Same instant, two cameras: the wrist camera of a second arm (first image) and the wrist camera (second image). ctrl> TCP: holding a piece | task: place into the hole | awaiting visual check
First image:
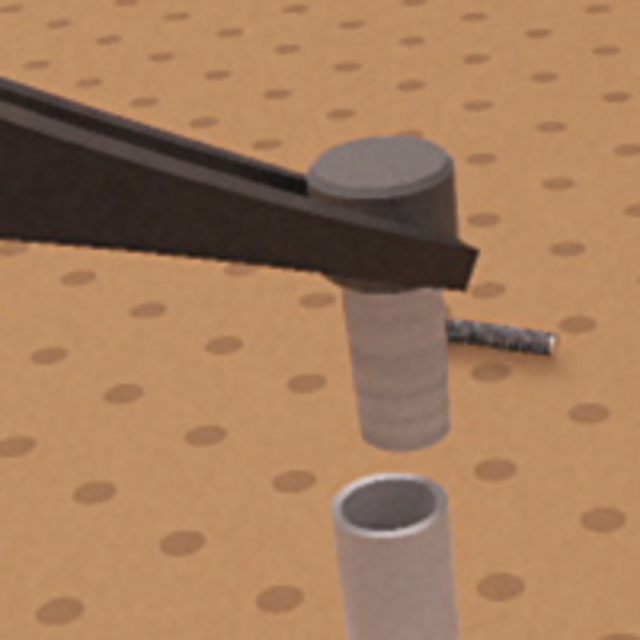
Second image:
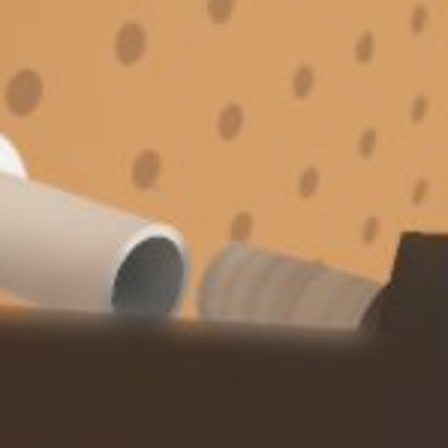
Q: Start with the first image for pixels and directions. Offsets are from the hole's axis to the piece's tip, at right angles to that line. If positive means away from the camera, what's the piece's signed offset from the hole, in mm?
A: +3.4 mm
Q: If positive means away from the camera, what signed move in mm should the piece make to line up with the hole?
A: -3.4 mm
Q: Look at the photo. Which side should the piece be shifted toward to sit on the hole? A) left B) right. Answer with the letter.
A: A
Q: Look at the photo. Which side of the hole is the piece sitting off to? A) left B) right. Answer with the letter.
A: B
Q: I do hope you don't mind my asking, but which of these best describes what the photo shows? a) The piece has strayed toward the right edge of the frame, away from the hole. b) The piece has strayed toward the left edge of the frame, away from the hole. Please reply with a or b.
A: a
